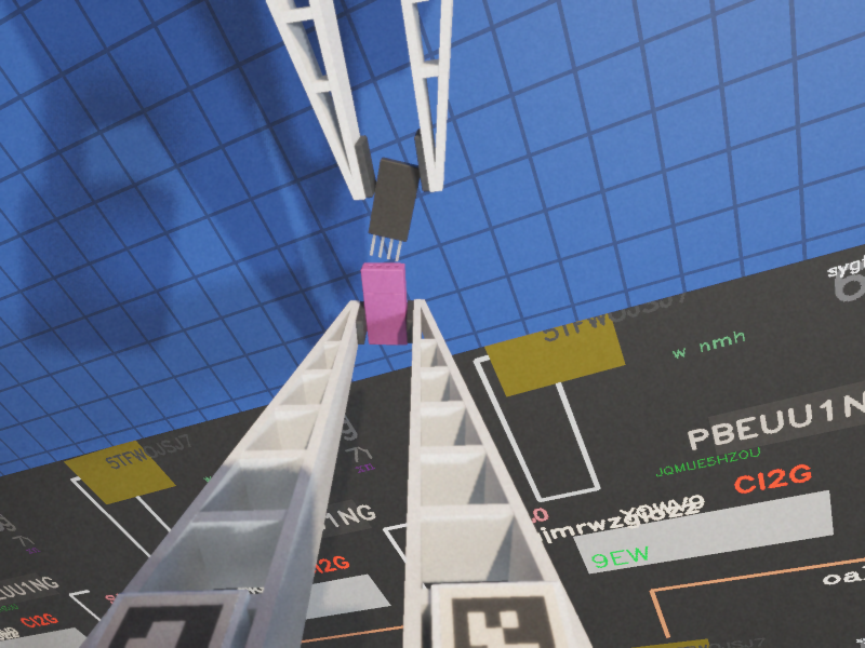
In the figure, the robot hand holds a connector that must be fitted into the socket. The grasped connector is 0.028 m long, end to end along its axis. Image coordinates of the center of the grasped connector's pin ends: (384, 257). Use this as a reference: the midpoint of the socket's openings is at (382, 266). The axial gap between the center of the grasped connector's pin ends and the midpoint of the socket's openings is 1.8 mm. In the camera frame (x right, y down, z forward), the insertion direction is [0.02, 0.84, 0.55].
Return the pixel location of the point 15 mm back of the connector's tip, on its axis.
(393, 208)

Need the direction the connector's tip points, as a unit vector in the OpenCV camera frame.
[-0.21, 0.85, 0.48]

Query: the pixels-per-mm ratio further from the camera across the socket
1.5

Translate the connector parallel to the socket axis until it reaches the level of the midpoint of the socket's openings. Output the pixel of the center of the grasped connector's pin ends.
(384, 263)

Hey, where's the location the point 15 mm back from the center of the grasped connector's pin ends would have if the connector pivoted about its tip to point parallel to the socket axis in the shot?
(380, 208)

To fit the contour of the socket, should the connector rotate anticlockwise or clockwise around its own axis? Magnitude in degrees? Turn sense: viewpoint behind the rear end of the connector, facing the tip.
0.0°

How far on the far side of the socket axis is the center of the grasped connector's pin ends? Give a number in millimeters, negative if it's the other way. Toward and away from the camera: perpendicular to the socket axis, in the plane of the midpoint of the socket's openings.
1.7

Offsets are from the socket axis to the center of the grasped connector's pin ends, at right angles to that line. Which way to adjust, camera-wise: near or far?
Near.

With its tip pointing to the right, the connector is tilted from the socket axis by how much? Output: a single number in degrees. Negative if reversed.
-13.8

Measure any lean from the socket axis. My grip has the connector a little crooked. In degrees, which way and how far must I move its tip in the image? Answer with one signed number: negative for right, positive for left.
-13.8°
